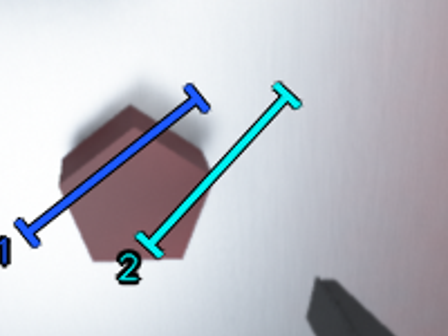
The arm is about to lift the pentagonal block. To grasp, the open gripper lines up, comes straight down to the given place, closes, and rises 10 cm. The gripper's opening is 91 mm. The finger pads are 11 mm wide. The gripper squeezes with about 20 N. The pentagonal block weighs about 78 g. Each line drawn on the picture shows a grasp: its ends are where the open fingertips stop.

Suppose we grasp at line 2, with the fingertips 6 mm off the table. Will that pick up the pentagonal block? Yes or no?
No
